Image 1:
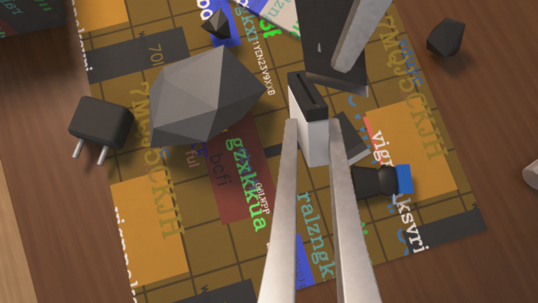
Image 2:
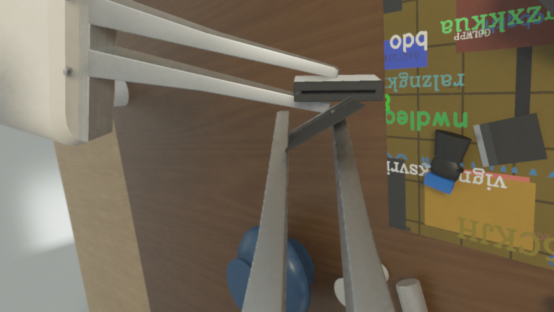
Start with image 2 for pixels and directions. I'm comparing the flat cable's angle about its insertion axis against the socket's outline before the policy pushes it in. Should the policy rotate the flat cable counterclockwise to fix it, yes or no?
No.
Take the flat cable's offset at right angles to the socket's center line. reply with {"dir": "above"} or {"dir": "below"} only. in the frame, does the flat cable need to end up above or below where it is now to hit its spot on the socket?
{"dir": "above"}
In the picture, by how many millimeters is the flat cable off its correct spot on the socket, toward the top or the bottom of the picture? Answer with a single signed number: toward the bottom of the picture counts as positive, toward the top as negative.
+9.3 mm
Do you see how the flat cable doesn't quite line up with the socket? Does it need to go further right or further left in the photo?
It needs to go further right.
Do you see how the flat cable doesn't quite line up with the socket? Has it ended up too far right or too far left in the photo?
It's ended up too far left.
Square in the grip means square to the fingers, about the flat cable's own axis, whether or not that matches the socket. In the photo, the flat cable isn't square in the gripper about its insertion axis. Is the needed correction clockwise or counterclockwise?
Clockwise
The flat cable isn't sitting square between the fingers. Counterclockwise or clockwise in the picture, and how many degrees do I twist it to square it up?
Clockwise, 30°
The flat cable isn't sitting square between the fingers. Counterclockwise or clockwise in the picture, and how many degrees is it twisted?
Counterclockwise, 30°
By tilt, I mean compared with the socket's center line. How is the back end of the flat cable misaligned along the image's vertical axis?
Tilted up
